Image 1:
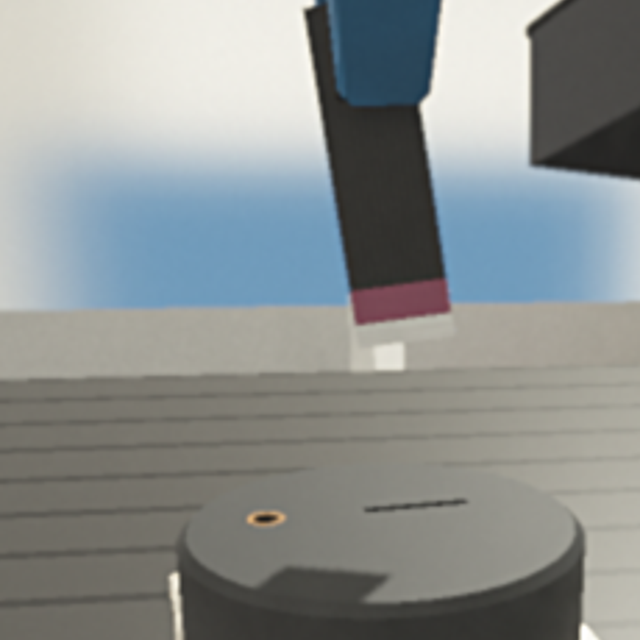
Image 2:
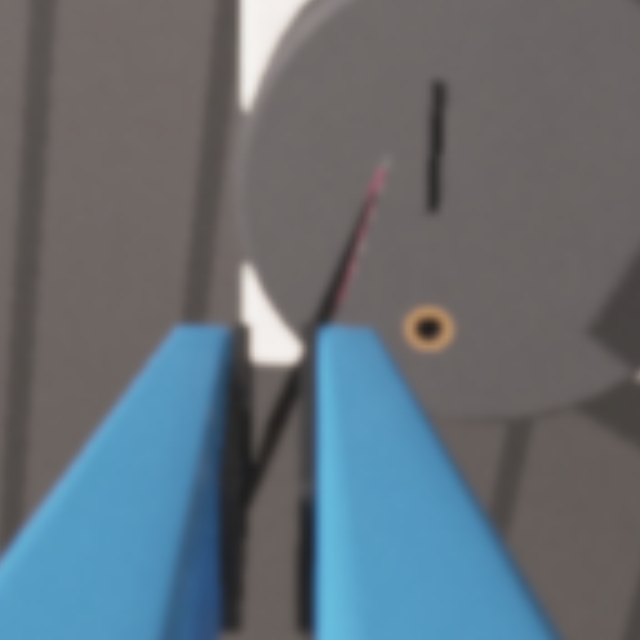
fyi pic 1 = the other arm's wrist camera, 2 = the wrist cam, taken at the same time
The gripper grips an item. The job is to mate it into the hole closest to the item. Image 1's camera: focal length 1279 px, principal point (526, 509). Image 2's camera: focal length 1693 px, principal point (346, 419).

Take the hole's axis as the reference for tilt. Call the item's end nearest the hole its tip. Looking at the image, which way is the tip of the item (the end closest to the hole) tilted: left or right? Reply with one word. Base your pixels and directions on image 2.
right

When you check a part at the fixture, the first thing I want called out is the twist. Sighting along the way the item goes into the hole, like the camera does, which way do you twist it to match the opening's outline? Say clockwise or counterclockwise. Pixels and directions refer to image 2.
counterclockwise

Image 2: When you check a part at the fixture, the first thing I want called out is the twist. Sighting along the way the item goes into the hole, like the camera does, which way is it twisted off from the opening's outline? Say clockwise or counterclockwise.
clockwise

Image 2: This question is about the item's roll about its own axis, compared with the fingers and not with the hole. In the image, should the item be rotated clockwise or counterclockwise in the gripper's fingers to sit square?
counterclockwise

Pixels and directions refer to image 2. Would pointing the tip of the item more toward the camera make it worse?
Yes

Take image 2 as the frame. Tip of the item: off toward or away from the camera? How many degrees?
Toward, 7°

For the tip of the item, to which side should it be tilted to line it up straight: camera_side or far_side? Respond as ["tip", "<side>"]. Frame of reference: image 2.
["tip", "far_side"]

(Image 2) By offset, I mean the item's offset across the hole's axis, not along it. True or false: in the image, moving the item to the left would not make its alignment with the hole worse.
False

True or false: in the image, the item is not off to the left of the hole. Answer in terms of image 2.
False

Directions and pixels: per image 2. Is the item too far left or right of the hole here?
left
